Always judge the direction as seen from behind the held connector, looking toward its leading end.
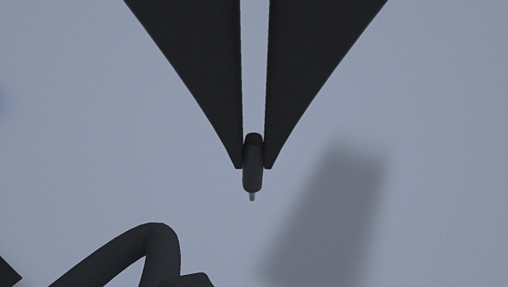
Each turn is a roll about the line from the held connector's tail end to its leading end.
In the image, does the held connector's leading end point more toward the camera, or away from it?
Away
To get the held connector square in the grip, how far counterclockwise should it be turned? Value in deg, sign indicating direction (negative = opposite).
-8.8
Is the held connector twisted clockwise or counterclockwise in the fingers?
Counterclockwise
